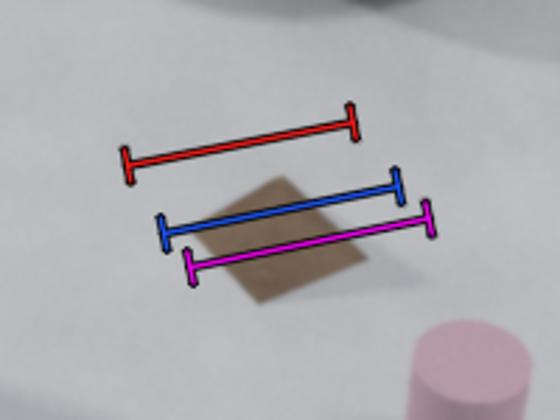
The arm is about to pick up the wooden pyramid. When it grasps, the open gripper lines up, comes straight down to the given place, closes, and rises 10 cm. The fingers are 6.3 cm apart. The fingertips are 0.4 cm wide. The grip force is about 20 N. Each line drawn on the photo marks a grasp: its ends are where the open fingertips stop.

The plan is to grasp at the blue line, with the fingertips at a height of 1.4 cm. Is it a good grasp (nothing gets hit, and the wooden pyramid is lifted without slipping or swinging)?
No
